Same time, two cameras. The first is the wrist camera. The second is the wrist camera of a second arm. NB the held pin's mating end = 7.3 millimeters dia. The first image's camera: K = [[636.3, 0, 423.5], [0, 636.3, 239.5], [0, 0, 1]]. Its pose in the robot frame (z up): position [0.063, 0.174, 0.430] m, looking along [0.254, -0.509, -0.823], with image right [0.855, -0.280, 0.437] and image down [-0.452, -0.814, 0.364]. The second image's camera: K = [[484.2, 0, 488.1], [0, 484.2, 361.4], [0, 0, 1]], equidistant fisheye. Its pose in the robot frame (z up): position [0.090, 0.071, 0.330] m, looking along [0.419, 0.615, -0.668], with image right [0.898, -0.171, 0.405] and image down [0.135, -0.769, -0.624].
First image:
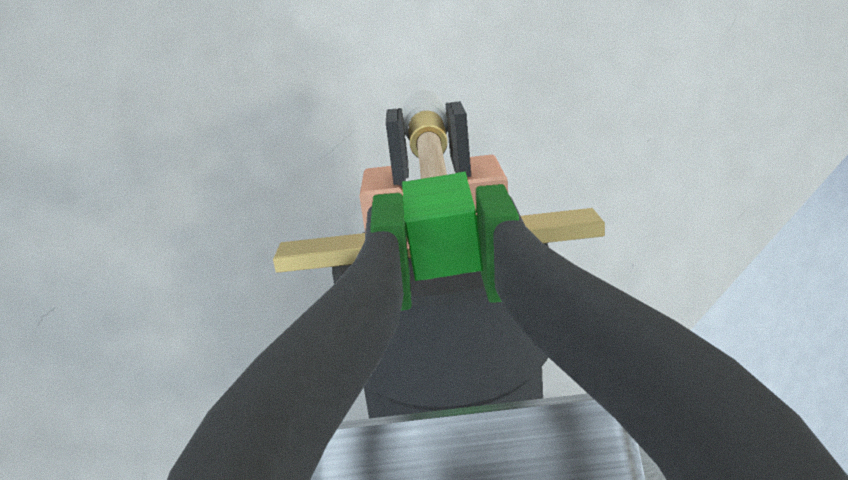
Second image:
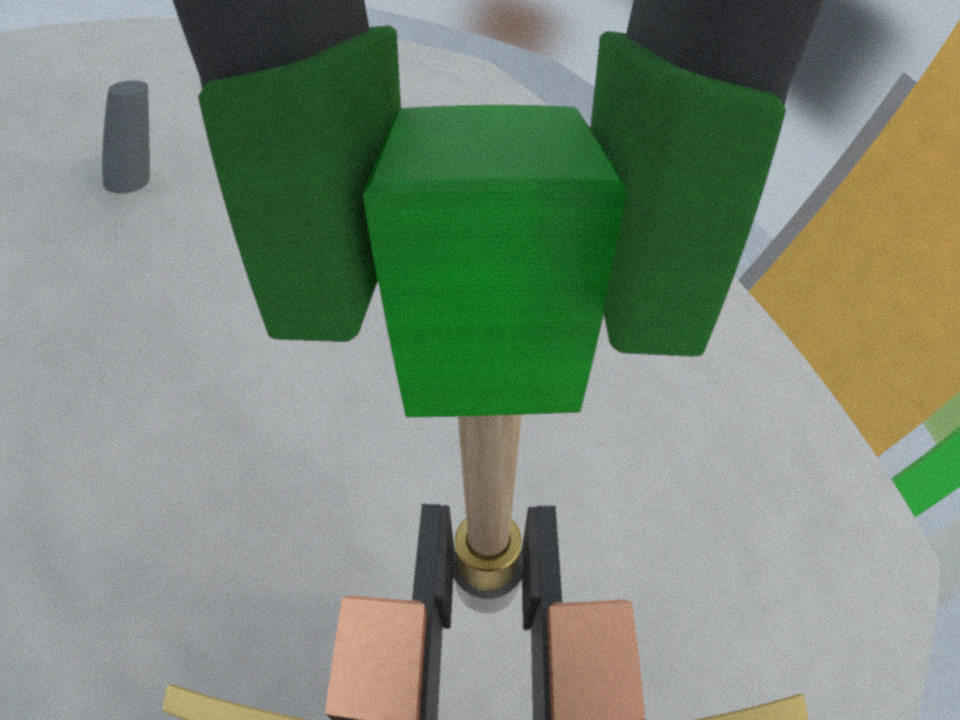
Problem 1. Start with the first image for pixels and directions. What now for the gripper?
Swing the held pin's rear end 2° away from the camera, pivoting on its leading end. Then push it straight in.

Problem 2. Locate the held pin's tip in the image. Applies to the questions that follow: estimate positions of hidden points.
[428, 143]

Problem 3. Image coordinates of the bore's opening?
[428, 143]

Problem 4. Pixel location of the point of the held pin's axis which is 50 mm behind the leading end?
[439, 210]

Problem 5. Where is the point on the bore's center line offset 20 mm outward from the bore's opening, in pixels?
[432, 168]

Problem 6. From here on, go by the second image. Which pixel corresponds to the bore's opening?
[488, 539]

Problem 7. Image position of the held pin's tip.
[488, 536]

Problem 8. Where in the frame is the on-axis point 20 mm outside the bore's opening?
[488, 493]

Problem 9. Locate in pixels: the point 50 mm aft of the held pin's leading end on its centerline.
[490, 329]

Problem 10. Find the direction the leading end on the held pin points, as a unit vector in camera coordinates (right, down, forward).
[0.00, 0.68, 0.74]

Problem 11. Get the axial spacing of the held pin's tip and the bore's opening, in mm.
0.6 mm

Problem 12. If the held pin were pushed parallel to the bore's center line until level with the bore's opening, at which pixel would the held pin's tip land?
[488, 537]

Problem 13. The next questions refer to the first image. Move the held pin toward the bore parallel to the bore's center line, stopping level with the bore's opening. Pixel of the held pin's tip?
[428, 142]
